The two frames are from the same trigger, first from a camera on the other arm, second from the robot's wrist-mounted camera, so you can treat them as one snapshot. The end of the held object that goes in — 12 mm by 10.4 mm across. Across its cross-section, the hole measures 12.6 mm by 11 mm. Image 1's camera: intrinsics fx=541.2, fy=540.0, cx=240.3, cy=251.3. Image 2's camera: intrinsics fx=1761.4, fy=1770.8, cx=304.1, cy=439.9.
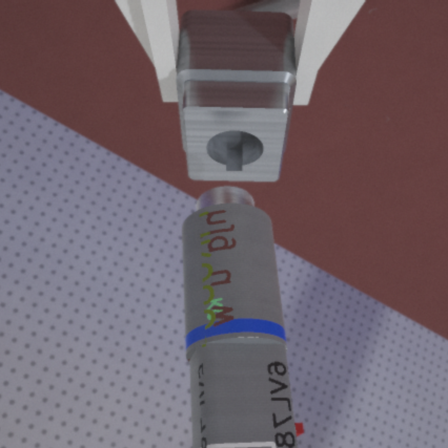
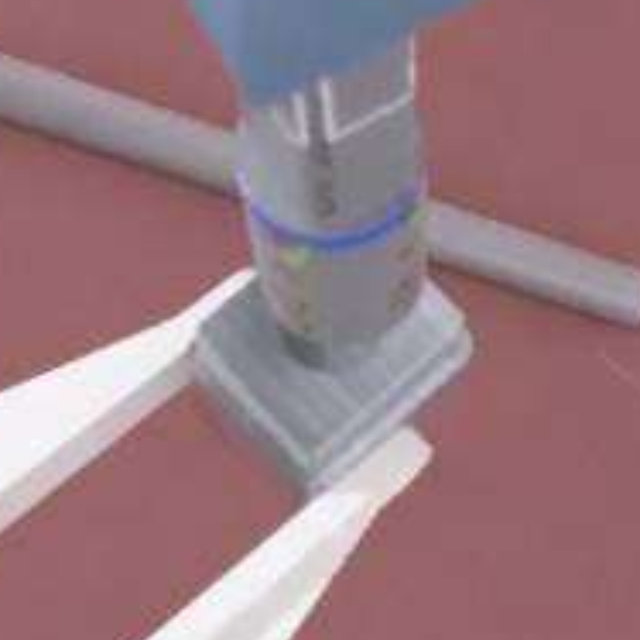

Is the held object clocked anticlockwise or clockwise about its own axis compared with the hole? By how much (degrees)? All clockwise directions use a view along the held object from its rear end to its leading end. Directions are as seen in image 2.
14.0° clockwise
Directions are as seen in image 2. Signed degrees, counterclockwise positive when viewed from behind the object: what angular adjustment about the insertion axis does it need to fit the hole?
+14.0
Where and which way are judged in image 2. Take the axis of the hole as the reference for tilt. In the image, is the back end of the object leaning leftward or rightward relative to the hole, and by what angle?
Leftward, 4.7°
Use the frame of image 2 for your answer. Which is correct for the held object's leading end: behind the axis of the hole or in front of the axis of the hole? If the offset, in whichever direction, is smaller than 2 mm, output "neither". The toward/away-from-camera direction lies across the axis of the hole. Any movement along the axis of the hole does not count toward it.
neither
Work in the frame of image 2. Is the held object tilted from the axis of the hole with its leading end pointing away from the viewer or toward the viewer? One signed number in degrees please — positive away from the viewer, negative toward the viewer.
-2.0
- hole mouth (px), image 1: [234, 149]
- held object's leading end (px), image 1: [224, 202]
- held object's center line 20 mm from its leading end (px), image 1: [232, 304]
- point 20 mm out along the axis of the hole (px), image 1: [233, 241]
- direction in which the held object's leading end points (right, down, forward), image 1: [-0.08, -0.88, 0.47]
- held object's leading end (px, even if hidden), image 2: [345, 291]
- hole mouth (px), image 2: [331, 324]
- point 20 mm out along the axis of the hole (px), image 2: [336, 246]
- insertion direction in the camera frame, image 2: [-0.01, 0.30, 0.96]
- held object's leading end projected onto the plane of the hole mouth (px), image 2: [342, 335]
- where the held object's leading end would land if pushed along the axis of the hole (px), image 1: [226, 148]
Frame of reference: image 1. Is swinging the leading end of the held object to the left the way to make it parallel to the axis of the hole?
no
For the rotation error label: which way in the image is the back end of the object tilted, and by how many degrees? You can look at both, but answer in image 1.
Right, 4.8°
